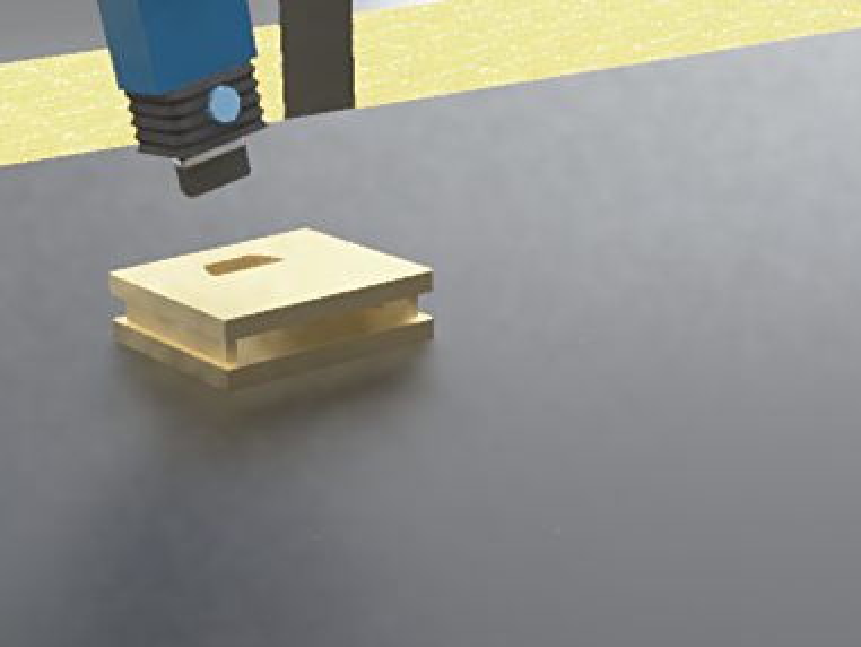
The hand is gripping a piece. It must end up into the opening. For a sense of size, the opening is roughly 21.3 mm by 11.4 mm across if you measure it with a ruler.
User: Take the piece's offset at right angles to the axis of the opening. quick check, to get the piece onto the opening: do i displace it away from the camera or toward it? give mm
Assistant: toward the camera, 9.1 mm
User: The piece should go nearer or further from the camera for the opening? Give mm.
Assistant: Nearer, 9.1 mm.
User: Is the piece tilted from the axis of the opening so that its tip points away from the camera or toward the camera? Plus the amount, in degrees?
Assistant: away, 2°
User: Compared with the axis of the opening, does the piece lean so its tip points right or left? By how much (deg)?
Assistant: right, 9°
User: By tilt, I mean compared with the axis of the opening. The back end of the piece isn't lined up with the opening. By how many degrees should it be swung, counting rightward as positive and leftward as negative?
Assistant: +9°
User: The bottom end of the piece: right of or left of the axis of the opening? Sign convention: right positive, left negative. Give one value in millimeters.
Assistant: -5.6
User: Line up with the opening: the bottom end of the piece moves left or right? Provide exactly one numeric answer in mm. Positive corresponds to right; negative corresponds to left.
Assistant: 5.6
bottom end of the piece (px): [212, 184]
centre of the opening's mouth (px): [239, 263]
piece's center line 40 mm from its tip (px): [176, 21]
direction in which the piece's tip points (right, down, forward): [0.22, 0.86, 0.46]
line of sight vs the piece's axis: 75°
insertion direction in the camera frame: [0.07, 0.89, 0.44]
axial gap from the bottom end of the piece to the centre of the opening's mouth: 17.7 mm
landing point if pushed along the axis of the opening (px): [216, 255]
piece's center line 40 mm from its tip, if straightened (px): [201, 16]
